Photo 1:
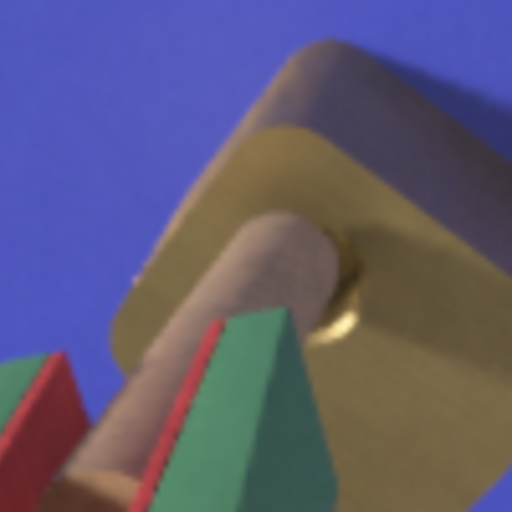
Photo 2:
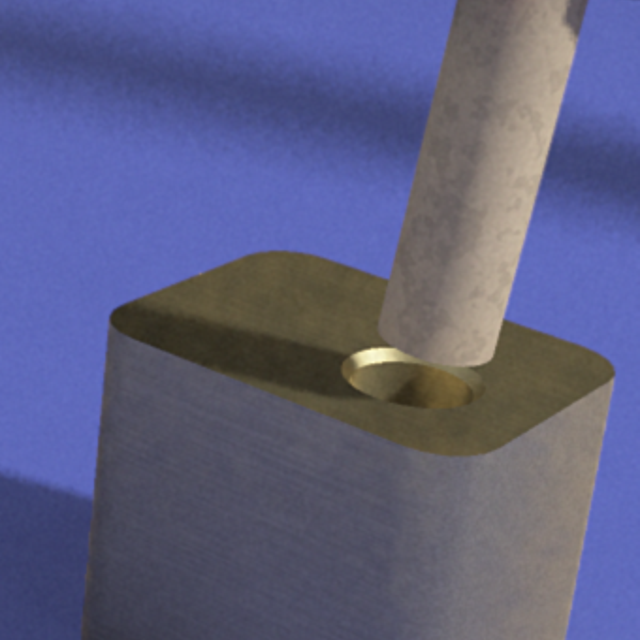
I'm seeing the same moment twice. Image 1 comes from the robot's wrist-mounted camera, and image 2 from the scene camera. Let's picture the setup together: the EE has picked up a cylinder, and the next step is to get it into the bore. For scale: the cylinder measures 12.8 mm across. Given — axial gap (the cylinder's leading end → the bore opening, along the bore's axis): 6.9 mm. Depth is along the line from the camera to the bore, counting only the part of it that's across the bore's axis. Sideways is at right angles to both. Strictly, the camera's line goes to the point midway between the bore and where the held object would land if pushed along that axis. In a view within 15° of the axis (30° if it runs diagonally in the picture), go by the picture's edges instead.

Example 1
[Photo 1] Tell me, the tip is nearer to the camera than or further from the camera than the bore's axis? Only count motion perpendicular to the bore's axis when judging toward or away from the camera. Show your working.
Photo 1: tip at [283, 266], bore at [301, 283]
Photo 2: tip at [435, 339], bore at [413, 377]
Let g be the gap along the axis, d the offset away from photo 1's camera, and s the offset to the right in photo 1
s ≈ -2.6 mm
In photo 1 it looks -1.3 mm out along the axis: 0.4 g + 0.91 d + 0.02 s = -1.3
In photo 2 it looks 4.4 mm out along the axis: 0.92 g + 0.39 d + 0.07 s = 4.4
Solving: g = 6.8 mm, d = -4.4 mm
So: nearer

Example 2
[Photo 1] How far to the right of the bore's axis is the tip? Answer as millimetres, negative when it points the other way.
-2.6

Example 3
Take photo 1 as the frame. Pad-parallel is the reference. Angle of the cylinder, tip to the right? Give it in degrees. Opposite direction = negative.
5
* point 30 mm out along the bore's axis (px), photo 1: [262, 398]
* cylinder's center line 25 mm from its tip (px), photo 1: [226, 355]
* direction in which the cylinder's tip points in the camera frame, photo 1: [0.09, -0.50, 0.86]
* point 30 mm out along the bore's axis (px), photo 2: [450, 124]
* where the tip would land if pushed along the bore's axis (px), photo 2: [426, 396]
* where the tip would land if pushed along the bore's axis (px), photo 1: [291, 244]

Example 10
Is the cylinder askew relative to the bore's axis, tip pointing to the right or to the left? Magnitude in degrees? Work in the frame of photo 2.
5° left
